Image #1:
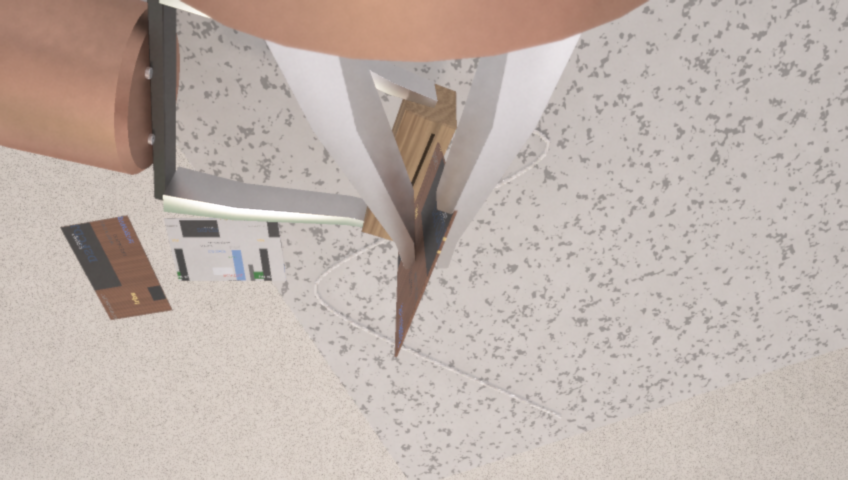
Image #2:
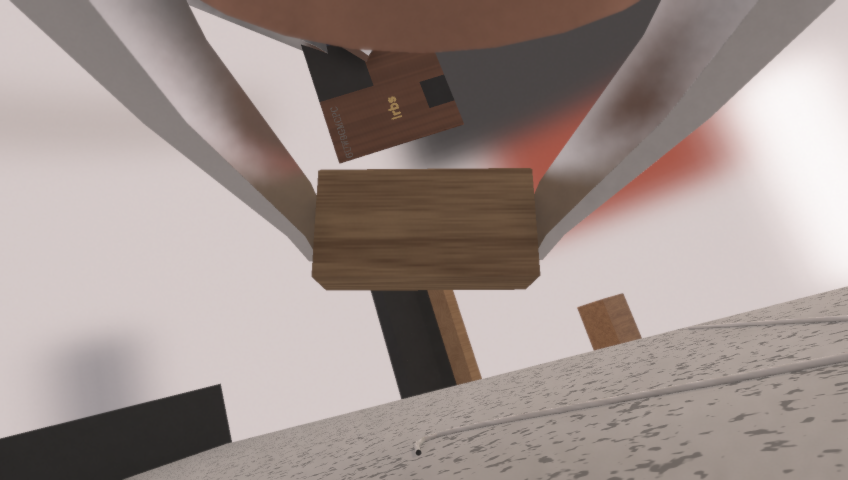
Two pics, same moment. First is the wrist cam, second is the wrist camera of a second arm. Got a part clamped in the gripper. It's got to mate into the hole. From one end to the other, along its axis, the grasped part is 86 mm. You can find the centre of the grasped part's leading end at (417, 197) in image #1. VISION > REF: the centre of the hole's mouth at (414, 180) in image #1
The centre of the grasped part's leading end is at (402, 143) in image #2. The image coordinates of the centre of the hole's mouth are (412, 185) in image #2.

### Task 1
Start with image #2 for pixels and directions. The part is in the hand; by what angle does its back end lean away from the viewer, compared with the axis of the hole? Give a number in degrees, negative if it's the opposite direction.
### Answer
-1

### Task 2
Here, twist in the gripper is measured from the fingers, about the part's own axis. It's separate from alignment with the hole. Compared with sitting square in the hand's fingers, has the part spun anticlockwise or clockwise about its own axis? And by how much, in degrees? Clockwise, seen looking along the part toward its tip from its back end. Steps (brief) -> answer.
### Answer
Across its tip, its midline runs from (342, 162) to (460, 125)
Square in the fingers, that would run from (342, 151) to (455, 136)
So it's rolled about 21° clockwise
Answer: 21° clockwise

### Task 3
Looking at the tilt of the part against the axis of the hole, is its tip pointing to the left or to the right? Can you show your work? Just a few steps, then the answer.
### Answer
Tip at (402, 143)
30 mm back along its center line: (380, 82)
If it were straight, that would be at (402, 80)
The difference has a component of 22.6 px to the left
At about 2.34 px/mm, that's 22.6 / 2.34 = 9.7 mm
Its back end leans asin(9.7 / 30) = 19° that way, so its tip points to the right
Answer: right

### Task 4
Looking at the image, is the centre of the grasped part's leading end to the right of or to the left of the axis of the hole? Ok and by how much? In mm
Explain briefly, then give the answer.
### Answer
Tip at (402, 143), hole at (412, 185)
Gap along the axis ≈ 19.4 mm
Pushed straight in, it lands at (401, 187)
Its miss has a component of 10.6 px to the left
Scale that way ≈ 2.52 px/mm
Offset = 10.6 / 2.52 = 4.2 mm
Answer: 4.2 mm left

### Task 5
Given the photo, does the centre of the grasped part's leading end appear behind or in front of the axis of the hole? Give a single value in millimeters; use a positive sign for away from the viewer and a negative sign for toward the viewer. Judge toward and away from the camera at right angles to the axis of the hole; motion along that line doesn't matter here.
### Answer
+1.8

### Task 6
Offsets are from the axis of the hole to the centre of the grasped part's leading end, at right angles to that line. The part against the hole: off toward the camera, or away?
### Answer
away
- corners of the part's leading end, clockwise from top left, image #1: (436, 145), (438, 145), (400, 245), (398, 244)
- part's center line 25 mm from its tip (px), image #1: (419, 215)
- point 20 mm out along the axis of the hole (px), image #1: (411, 204)
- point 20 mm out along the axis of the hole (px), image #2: (412, 140)
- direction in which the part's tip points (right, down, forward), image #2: [0.32, 0.91, -0.24]
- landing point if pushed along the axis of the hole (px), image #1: (419, 174)
